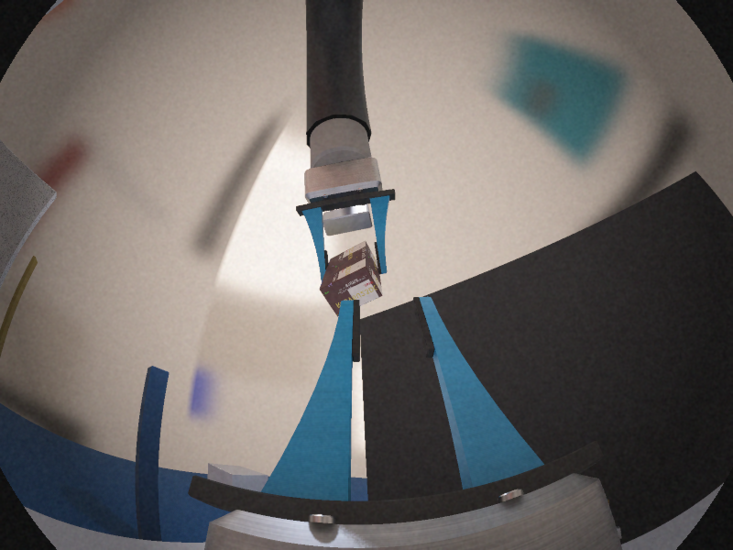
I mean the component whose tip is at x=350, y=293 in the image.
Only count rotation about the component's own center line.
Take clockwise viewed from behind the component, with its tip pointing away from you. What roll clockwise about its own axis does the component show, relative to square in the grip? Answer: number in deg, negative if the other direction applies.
19

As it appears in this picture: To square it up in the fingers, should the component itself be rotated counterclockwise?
No

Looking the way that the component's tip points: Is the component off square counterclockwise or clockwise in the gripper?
Clockwise

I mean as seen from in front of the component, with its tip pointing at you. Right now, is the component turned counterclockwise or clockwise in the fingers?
Counterclockwise
